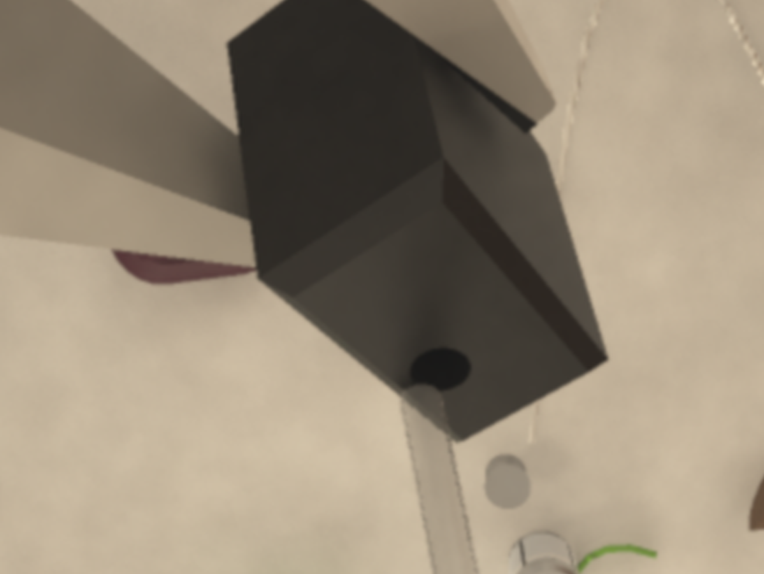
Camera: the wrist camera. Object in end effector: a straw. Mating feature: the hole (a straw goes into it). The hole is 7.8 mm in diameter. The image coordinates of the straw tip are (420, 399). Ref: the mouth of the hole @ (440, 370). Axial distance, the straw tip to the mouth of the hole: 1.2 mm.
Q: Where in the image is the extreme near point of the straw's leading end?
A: (417, 385)
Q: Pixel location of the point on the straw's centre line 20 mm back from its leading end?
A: (446, 527)
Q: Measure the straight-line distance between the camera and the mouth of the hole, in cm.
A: 13.8 cm
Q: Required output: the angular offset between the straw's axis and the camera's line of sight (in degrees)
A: 49°
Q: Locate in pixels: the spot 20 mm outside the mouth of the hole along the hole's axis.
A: (468, 498)
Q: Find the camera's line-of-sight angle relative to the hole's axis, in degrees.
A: 48°
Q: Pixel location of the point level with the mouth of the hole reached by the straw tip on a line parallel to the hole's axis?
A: (419, 392)
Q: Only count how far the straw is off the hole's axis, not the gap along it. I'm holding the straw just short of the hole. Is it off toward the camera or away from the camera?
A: It's off away from the camera.
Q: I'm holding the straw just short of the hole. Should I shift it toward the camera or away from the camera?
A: I should shift it toward the camera.
